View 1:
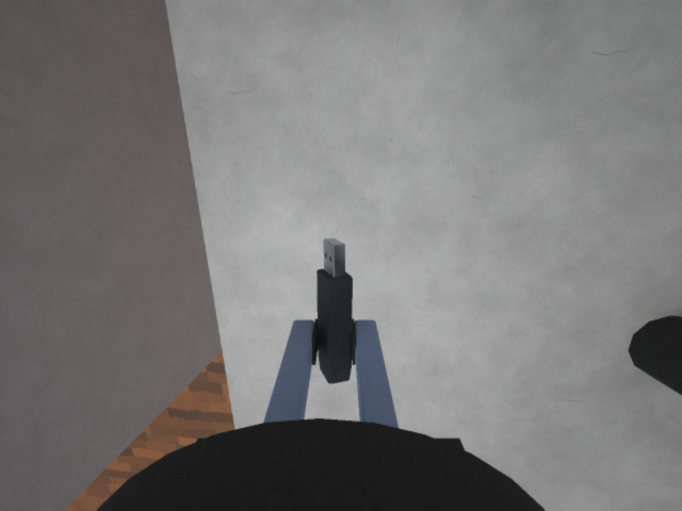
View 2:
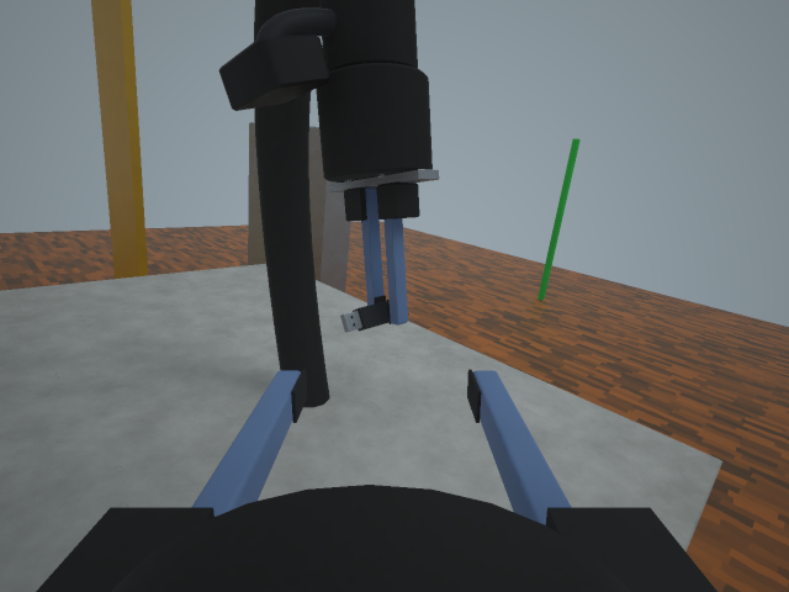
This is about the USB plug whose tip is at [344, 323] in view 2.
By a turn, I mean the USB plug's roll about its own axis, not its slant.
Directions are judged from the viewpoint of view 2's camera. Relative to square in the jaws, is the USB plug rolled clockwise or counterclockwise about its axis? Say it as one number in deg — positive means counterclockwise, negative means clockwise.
+20
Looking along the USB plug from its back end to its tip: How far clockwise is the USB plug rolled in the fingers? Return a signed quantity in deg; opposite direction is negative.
+20
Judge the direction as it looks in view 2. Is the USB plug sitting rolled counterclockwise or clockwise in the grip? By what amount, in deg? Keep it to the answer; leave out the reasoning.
counterclockwise, 20 degrees
